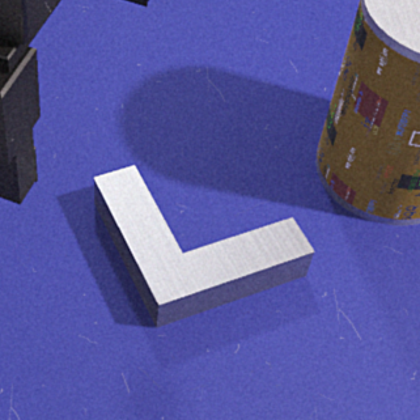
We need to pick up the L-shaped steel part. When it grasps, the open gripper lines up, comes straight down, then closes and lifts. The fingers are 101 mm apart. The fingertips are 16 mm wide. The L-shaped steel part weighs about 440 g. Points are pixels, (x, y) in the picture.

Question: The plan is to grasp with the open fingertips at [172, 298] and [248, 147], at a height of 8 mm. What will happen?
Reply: A finger hits the L-shaped steel part on the way in.
